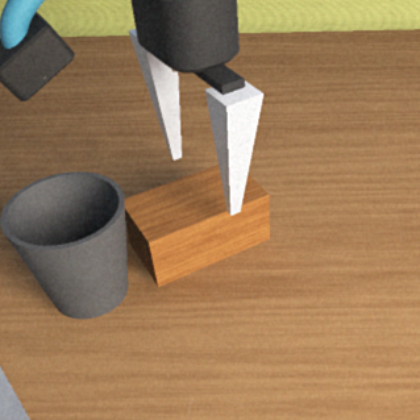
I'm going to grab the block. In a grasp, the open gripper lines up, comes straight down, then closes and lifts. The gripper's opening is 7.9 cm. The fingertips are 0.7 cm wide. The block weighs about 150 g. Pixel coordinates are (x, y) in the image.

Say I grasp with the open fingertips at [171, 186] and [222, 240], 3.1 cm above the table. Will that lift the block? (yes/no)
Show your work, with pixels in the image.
Way in: clear.
The fingers overlap it by 1.5 cm from their tips.
Width at the pads: 5.5 cm
Once gripped, the pads press on it head-on.
Weight: about 150 g
Center of mass: [197, 220], 0.2 cm horizontally from the middle of where it's gripped
The pads can hold that.
Answer: yes
